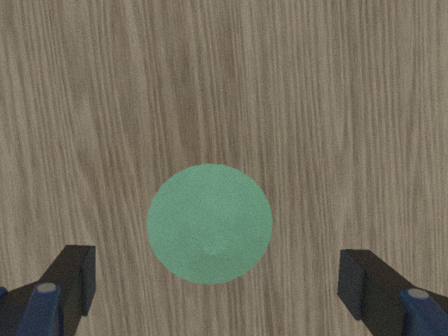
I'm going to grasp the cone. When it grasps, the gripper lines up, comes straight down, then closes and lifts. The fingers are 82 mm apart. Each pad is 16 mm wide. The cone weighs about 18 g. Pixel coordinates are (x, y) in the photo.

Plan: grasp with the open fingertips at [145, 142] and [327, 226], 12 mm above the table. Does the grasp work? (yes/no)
no
